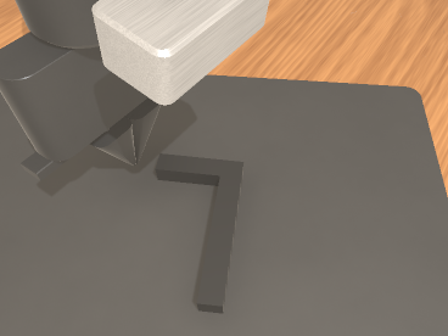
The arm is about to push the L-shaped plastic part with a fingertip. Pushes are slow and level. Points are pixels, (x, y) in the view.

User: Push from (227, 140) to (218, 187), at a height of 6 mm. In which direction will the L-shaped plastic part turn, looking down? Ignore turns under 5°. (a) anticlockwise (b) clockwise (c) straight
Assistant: c
